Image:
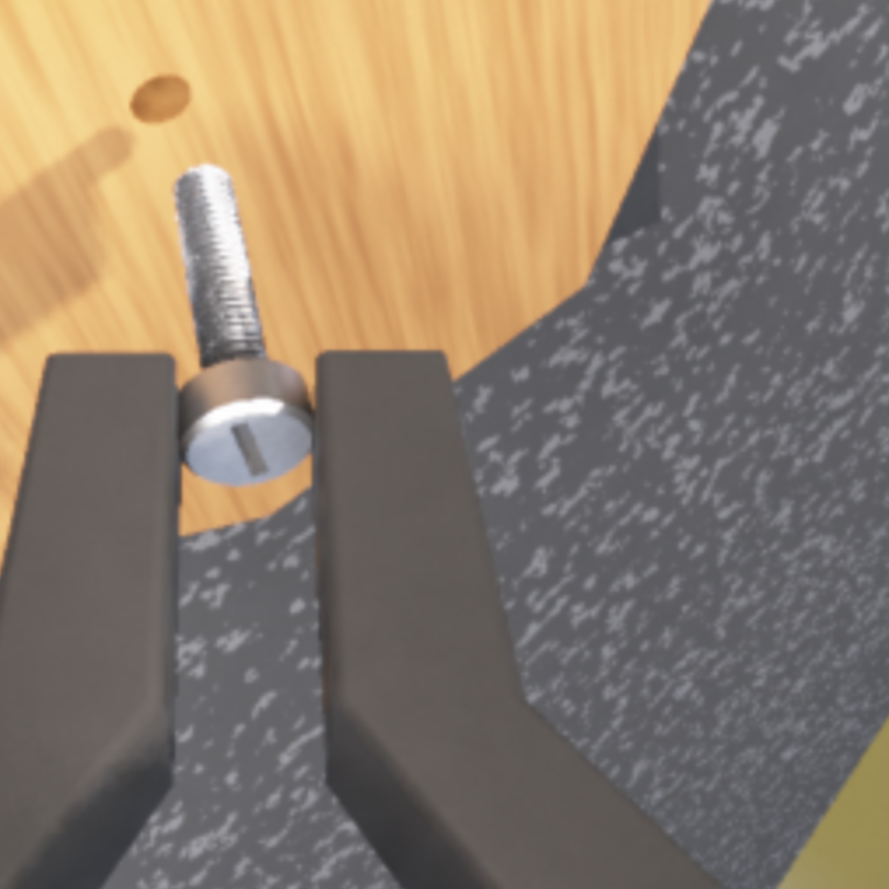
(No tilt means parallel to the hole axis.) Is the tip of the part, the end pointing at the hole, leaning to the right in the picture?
Yes
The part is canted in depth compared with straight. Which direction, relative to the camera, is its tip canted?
Away from the camera
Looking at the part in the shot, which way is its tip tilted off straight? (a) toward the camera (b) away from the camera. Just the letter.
b
